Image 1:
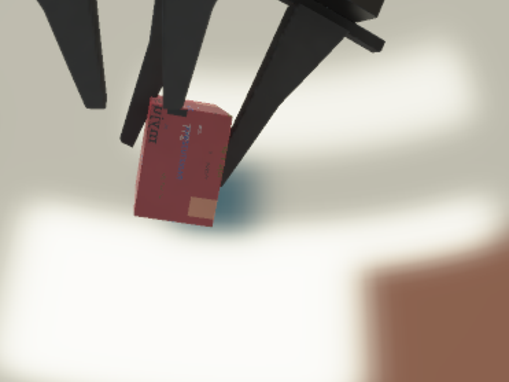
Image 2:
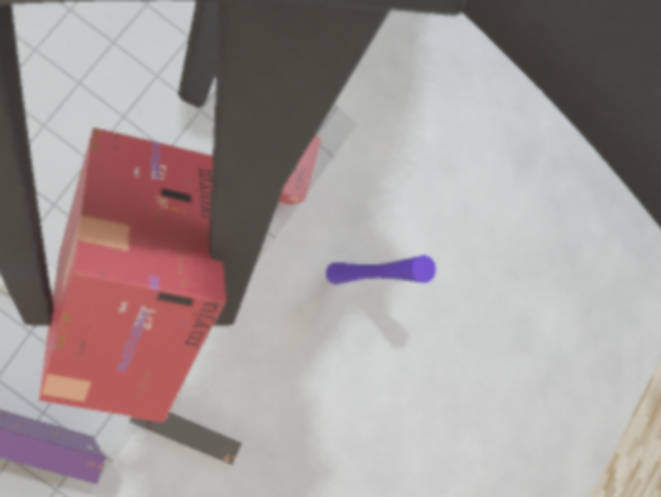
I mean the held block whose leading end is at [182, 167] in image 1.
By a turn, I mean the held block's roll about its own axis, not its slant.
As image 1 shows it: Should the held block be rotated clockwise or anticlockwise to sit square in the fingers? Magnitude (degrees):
17° clockwise
